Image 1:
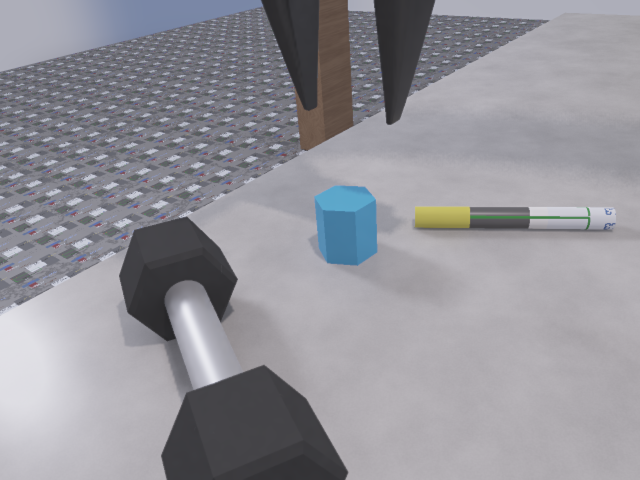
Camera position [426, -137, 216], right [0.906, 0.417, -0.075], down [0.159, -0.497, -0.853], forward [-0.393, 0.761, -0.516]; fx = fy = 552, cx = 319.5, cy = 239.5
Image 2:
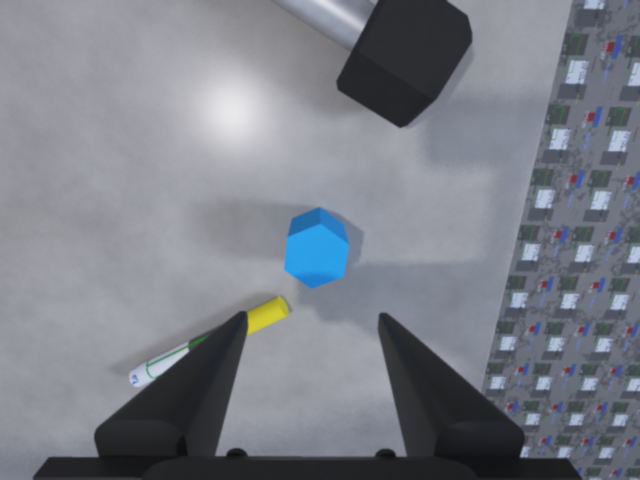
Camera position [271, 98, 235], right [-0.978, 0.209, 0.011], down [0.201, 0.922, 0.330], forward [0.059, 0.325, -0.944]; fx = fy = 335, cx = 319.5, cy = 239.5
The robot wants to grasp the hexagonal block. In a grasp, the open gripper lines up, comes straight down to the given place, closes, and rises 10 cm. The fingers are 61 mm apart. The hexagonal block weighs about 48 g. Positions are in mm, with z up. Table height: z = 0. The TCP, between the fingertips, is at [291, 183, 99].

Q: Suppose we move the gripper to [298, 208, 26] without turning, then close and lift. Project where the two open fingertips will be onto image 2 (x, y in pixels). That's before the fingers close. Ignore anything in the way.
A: [268, 293] and [355, 294]

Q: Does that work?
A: No

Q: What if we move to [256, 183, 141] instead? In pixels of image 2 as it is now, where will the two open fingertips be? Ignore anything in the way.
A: [321, 369] and [498, 370]

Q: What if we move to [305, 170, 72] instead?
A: [226, 275] and [340, 277]
